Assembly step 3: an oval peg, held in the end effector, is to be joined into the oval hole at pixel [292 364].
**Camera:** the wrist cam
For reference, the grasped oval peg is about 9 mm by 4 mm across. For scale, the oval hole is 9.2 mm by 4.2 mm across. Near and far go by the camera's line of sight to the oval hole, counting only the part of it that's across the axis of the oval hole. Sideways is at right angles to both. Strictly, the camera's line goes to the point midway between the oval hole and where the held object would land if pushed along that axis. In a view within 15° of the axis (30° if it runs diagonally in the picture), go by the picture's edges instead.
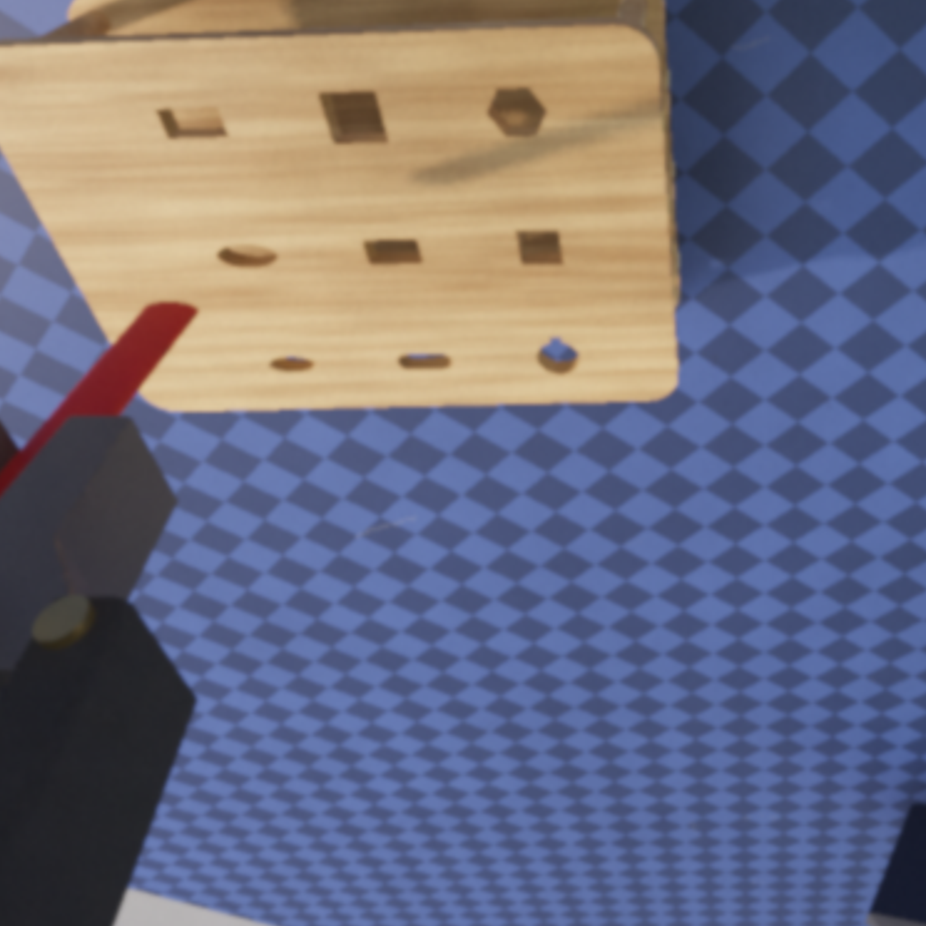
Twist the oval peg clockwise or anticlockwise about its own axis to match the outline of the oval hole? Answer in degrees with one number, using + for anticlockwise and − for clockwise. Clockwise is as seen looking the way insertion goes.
1.1

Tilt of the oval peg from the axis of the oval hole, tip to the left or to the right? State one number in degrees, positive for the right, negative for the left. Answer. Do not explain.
-0.4

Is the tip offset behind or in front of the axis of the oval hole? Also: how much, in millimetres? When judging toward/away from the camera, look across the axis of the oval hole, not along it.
in front, 23.0 mm

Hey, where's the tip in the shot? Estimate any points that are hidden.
(172, 309)

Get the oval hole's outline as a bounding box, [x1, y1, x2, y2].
[269, 357, 314, 372]

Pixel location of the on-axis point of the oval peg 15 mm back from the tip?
(117, 376)

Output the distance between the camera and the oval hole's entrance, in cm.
18.6 cm

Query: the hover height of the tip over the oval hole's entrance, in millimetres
20.3 mm

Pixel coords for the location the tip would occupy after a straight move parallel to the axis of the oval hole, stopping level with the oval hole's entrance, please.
(232, 237)

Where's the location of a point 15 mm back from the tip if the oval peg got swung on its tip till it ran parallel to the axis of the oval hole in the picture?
(116, 376)
